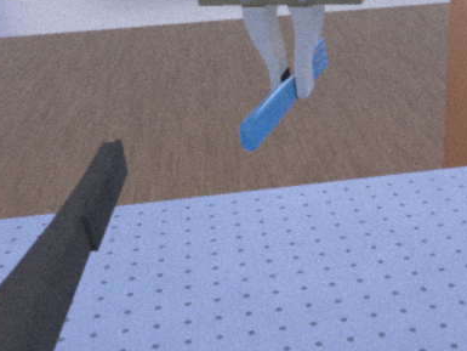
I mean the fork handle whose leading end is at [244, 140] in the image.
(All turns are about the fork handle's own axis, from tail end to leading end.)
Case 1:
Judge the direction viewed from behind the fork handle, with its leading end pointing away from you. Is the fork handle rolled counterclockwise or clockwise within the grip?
Clockwise

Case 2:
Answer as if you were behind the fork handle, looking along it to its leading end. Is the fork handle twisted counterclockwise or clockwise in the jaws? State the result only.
Clockwise

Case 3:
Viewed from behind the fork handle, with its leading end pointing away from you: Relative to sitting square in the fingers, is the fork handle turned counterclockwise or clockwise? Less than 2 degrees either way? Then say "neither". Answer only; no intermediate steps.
Clockwise
